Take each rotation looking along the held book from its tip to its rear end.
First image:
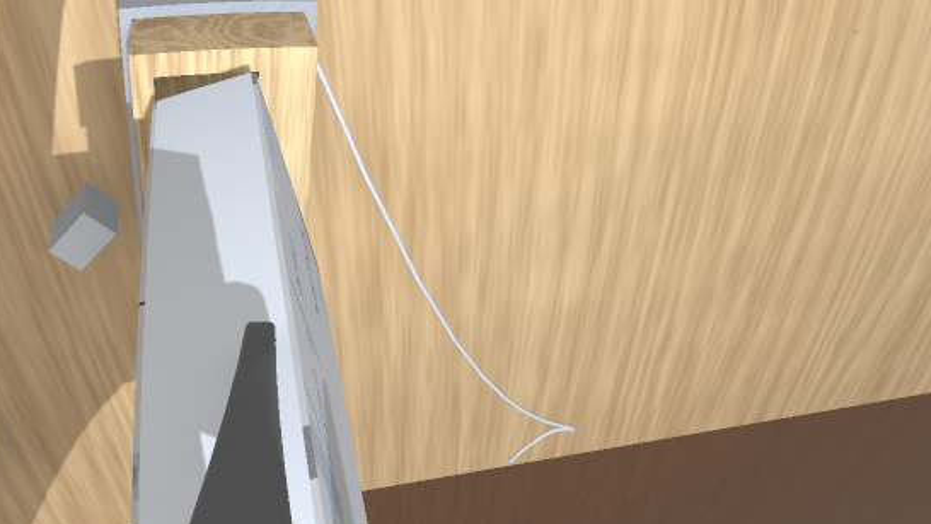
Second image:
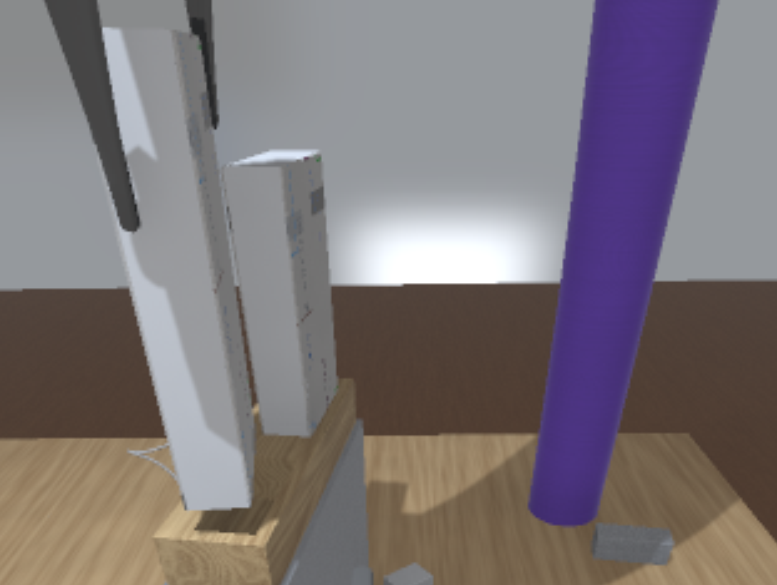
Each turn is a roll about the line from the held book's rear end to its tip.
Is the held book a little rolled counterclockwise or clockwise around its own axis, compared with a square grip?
clockwise
